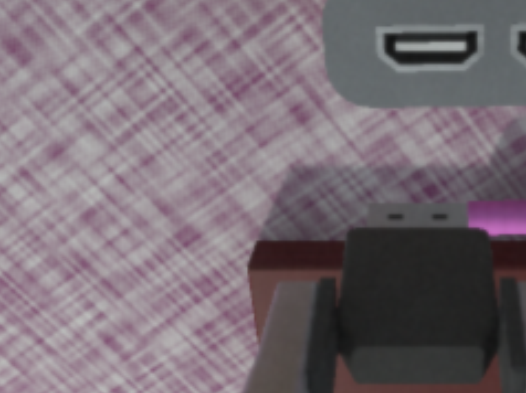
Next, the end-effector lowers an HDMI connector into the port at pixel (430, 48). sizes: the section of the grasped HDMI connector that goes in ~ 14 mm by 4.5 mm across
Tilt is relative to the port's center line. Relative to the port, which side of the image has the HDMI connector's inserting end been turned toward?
Left
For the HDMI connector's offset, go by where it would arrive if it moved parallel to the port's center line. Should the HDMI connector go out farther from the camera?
No
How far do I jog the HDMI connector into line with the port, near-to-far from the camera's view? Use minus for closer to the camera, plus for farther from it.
-15.0 mm
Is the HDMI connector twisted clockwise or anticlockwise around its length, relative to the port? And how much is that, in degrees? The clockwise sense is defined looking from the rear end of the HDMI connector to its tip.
clockwise, 2°
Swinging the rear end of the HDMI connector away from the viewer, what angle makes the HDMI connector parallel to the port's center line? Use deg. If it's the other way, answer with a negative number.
0
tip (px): [417, 216]
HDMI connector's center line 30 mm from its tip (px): [417, 338]
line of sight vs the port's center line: 19°
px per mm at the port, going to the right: 6.3
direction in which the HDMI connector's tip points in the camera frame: [0.00, -0.55, 0.83]
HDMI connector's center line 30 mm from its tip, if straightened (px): [405, 336]
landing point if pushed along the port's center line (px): [426, 136]
